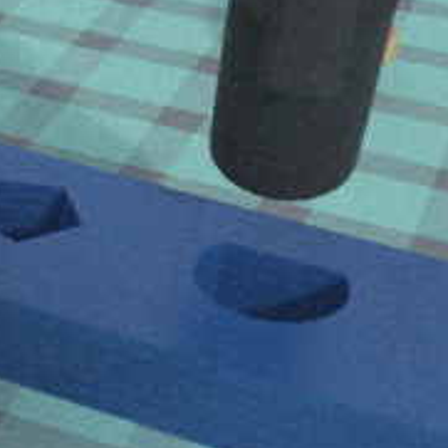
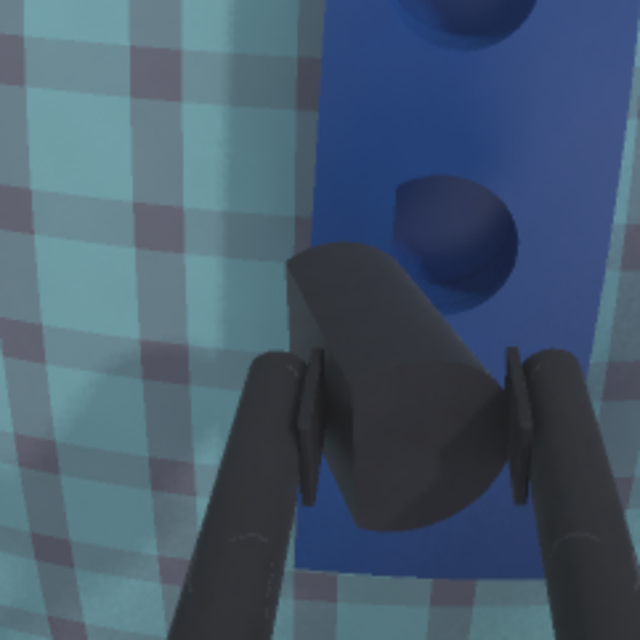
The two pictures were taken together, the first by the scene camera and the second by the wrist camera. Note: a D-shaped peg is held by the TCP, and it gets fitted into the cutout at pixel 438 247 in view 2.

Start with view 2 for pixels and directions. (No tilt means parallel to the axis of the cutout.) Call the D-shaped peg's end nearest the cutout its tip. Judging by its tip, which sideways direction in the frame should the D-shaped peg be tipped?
Right
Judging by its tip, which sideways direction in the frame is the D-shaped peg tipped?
Left
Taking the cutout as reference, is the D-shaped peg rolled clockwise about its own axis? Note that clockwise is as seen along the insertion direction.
No
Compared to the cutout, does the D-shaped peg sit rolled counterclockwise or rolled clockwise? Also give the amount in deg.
Counterclockwise, 4.8°
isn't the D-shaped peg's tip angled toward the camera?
no
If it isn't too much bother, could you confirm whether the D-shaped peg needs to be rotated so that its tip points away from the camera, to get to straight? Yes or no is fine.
No
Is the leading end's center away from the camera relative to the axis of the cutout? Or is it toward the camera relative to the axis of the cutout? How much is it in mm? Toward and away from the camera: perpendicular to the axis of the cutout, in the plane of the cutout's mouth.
Away, 5.1 mm
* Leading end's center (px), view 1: (283,146)
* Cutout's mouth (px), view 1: (270,278)
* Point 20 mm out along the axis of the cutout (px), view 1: (289,186)
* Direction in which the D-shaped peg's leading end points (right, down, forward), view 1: [0.08, 0.62, 0.78]
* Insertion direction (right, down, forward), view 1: [-0.02, 0.83, 0.56]
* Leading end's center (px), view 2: (335,317)
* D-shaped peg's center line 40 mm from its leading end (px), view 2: (412,447)
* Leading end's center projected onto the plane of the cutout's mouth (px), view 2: (343,268)
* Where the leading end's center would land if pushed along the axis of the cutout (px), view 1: (267,229)
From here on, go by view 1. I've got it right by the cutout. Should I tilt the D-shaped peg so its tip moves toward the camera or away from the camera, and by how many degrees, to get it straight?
Tip toward the camera, 18.6°
